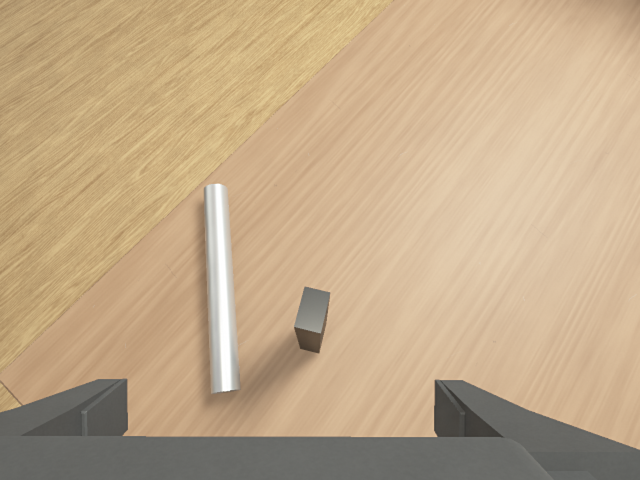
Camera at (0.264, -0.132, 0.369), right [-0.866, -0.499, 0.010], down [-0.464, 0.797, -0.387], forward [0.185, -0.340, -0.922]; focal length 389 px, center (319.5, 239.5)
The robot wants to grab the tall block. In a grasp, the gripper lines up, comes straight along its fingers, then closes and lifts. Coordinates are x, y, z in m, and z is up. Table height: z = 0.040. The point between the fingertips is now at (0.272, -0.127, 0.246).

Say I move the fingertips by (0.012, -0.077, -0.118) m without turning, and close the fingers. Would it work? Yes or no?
No

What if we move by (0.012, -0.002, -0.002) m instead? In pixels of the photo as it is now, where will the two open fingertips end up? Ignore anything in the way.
(104, 376) and (396, 377)

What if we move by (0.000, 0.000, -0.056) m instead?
(186, 403) and (397, 404)

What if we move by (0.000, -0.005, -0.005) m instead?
(147, 387) and (436, 388)
